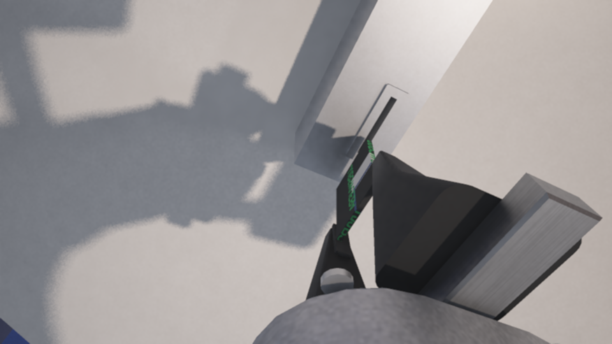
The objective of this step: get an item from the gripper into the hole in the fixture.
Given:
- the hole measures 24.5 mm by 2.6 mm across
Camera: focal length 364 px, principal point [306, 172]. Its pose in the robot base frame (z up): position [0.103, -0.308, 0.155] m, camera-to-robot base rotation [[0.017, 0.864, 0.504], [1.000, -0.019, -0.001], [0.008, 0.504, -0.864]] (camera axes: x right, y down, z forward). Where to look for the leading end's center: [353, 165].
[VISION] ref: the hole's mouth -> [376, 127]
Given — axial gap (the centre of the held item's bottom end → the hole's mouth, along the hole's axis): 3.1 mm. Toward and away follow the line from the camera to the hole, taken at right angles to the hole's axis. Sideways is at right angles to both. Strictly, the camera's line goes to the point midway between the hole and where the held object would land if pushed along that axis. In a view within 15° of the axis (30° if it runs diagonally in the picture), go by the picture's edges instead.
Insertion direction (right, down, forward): [-0.01, -0.50, 0.86]
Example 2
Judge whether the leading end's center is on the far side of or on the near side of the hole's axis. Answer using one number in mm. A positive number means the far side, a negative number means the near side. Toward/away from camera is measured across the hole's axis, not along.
11
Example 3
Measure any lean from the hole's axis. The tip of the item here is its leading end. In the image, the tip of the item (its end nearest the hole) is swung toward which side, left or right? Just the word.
right
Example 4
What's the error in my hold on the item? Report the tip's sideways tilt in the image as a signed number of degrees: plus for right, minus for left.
4°
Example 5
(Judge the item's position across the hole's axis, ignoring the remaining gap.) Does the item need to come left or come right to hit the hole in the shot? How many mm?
Right, 13 mm
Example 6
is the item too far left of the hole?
yes
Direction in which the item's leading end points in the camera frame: [0.08, -0.47, 0.88]
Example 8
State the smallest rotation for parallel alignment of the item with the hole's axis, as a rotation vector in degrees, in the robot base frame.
[-5, 2, 0]
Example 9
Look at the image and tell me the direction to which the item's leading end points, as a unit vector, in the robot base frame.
[0.04, 0.08, -1.00]
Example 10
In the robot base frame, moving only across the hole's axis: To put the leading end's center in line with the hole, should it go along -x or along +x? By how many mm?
-x, 14 mm
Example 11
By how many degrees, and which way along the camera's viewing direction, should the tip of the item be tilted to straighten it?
4° toward the camera
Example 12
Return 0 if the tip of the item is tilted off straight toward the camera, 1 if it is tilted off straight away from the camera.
1
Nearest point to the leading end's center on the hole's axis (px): [377, 130]
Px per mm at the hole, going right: 2.8
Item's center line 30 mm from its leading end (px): [357, 209]
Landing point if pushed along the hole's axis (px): [352, 161]
